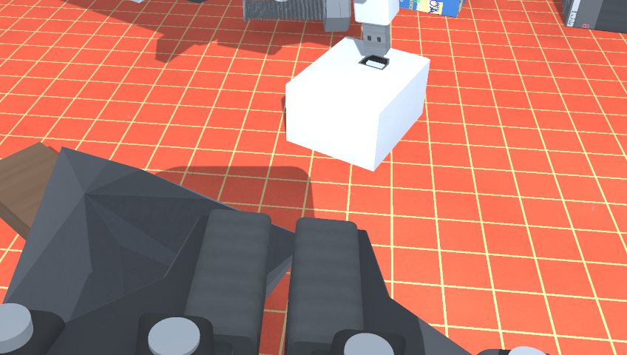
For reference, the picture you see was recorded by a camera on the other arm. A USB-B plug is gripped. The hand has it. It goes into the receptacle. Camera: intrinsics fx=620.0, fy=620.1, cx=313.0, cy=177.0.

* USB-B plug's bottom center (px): [379, 47]
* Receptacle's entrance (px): [375, 61]
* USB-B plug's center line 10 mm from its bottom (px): [377, 21]
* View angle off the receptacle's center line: 62 deg
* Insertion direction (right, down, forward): [-0.02, 0.78, 0.62]
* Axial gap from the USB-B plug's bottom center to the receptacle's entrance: 5.7 mm
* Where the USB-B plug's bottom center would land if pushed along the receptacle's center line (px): [377, 62]
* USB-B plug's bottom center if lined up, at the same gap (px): [376, 46]
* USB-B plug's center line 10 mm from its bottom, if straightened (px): [381, 20]
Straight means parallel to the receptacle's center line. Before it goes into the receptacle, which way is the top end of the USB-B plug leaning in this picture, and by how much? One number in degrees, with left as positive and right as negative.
7°
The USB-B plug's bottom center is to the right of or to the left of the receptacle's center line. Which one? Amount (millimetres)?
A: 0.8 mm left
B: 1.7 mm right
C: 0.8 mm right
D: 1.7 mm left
C
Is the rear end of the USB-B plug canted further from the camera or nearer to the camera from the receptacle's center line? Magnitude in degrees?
5 deg nearer
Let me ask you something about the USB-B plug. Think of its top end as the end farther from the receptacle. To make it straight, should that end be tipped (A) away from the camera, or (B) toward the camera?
A
